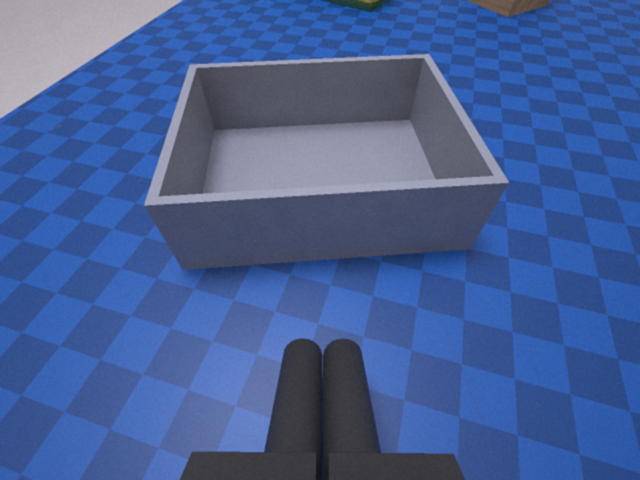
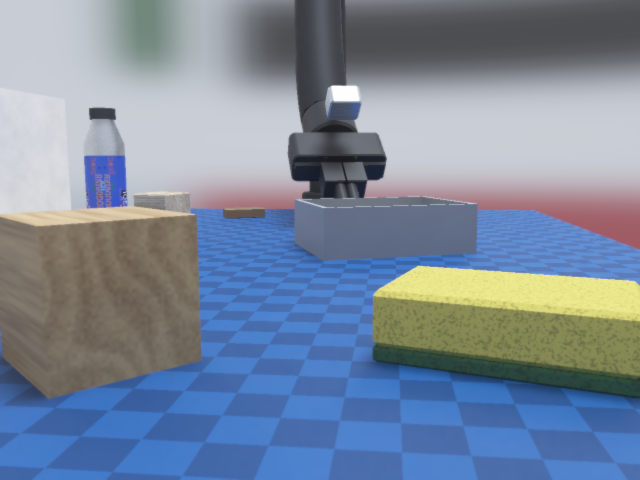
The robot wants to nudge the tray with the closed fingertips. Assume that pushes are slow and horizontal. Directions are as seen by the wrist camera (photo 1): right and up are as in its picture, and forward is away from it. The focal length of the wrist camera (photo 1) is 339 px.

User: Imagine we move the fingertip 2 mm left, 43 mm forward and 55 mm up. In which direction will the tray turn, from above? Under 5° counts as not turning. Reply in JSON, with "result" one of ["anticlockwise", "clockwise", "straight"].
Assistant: {"result": "straight"}
